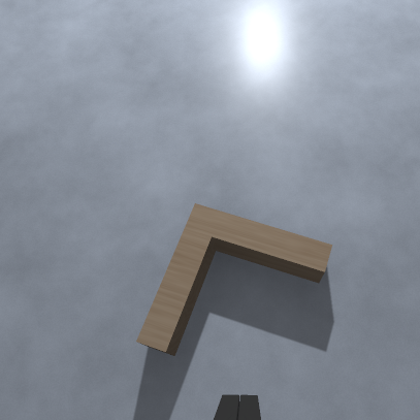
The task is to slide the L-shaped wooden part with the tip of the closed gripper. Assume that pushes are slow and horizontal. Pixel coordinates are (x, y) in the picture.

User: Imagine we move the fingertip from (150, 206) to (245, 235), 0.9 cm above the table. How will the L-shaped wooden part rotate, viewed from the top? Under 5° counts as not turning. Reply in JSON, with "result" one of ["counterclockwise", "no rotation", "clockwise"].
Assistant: {"result": "clockwise"}

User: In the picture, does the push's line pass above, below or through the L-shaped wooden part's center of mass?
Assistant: Above it

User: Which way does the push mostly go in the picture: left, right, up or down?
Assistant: right
